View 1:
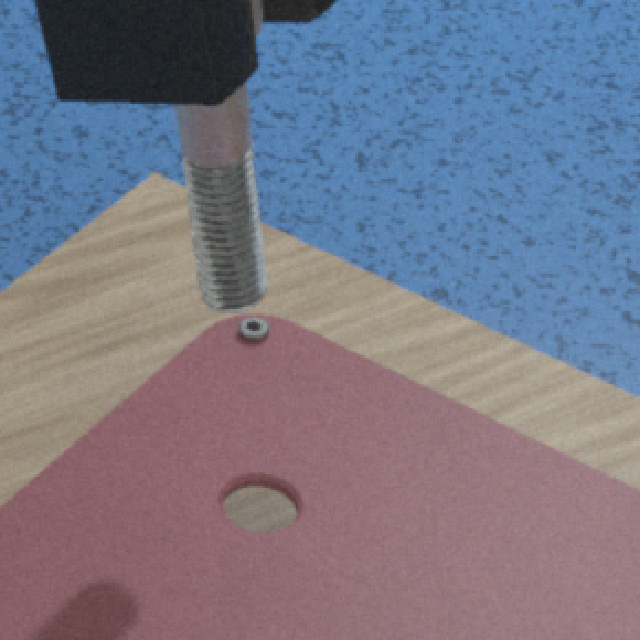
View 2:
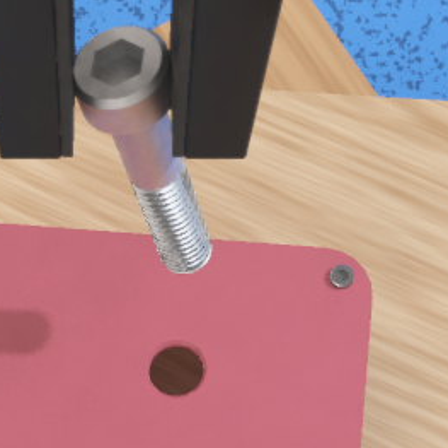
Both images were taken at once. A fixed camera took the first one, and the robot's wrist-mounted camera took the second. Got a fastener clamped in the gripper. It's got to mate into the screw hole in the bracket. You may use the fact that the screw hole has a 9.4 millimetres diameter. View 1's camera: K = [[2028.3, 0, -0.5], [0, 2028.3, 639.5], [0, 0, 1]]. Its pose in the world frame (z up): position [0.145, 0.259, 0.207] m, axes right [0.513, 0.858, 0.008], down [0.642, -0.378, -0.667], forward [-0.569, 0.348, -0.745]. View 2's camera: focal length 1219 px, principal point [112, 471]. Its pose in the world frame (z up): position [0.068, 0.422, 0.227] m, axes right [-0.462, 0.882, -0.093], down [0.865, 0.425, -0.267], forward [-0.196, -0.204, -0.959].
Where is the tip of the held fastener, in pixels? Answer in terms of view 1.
[233, 291]

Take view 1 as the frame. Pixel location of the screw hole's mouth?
[260, 502]

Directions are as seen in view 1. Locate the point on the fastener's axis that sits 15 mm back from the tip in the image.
[221, 192]

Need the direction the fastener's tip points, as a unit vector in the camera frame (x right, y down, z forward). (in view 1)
[0.18, 0.60, 0.78]

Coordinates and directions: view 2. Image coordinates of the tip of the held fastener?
[186, 253]

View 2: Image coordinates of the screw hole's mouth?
[175, 368]

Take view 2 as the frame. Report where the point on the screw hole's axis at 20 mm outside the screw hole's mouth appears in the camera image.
[170, 323]

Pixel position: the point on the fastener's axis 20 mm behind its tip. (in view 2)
[158, 174]

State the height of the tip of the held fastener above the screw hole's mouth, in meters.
0.0276

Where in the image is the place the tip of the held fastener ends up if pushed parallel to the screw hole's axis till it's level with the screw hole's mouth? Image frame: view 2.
[192, 323]

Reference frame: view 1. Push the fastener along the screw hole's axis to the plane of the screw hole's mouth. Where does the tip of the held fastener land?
[213, 464]

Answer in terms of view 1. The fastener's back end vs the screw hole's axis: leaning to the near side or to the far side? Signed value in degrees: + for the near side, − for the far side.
6

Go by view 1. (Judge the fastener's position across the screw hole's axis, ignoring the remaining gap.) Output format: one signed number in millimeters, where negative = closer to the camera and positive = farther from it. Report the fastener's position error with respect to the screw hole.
5.8

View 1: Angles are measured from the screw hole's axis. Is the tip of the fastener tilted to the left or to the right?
The tip is tilted to the right.
